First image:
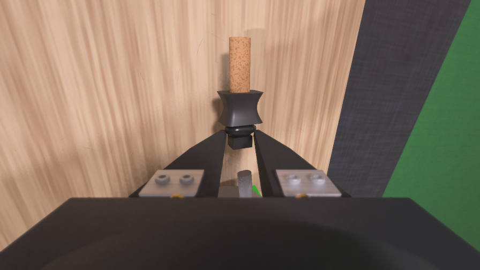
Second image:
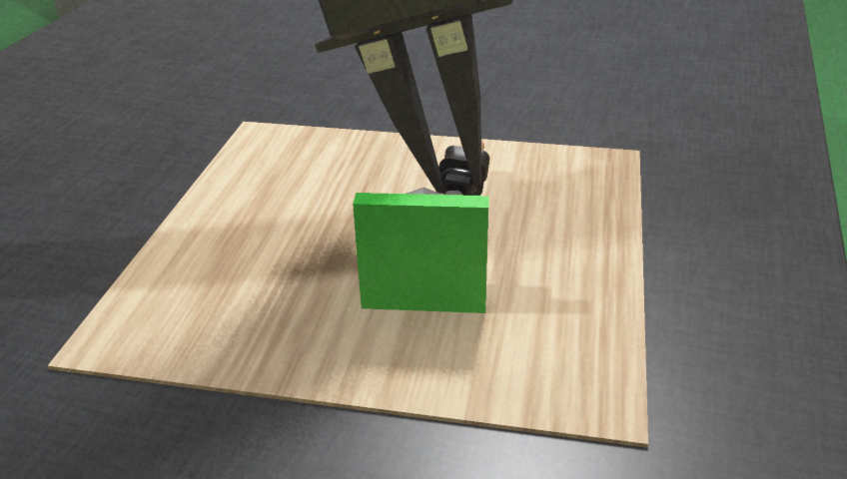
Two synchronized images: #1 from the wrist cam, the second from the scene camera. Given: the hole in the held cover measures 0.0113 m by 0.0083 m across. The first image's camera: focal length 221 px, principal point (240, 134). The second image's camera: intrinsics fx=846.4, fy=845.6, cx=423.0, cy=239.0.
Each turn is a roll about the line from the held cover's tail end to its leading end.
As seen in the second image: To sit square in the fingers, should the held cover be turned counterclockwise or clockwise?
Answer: counterclockwise
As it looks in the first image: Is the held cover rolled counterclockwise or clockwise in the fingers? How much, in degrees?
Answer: 22° counterclockwise
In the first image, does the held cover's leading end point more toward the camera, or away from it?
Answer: away
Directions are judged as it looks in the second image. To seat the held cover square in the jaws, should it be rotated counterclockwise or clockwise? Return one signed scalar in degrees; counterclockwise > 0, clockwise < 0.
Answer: +22
